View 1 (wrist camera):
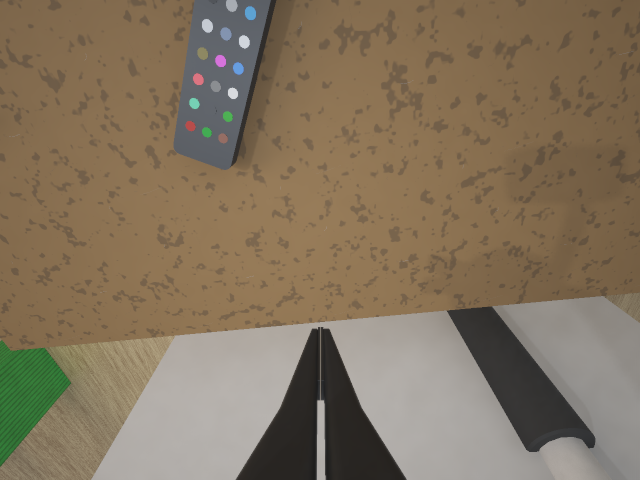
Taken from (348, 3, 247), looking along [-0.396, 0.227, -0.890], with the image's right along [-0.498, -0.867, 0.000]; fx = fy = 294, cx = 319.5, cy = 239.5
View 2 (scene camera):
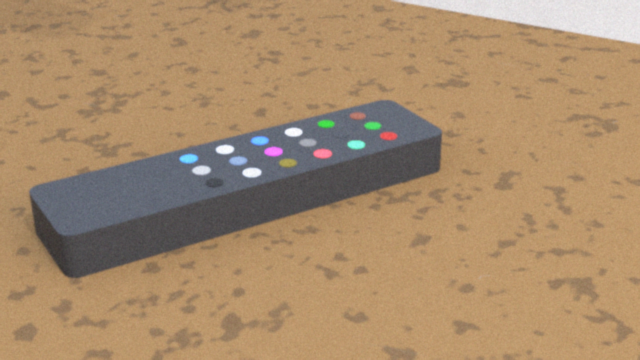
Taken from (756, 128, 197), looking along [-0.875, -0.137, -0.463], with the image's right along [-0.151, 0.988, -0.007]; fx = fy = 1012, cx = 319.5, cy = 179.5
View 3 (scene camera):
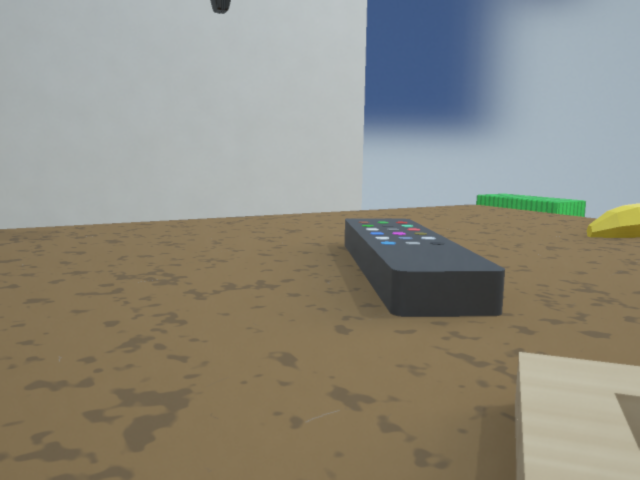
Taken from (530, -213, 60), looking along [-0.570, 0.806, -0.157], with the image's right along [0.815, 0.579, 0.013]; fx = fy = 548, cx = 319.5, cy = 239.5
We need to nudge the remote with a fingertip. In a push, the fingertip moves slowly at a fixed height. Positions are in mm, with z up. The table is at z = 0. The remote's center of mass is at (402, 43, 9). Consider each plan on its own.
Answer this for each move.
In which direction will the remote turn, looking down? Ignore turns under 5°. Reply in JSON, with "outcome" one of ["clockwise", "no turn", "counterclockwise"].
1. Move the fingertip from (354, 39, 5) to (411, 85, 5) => {"outcome": "clockwise"}
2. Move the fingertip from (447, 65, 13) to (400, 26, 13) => {"outcome": "clockwise"}
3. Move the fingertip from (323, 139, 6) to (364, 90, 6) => {"outcome": "no turn"}
